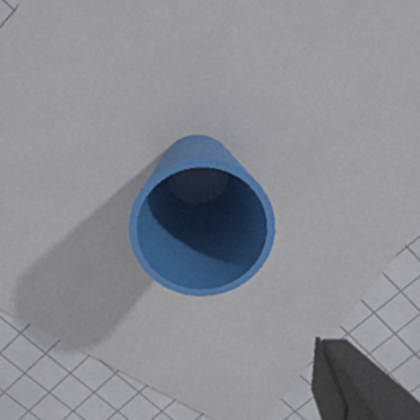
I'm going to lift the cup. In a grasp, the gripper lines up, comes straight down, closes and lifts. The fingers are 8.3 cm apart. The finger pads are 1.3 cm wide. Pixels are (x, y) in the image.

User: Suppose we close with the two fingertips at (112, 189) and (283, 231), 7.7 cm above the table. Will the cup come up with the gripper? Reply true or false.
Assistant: true
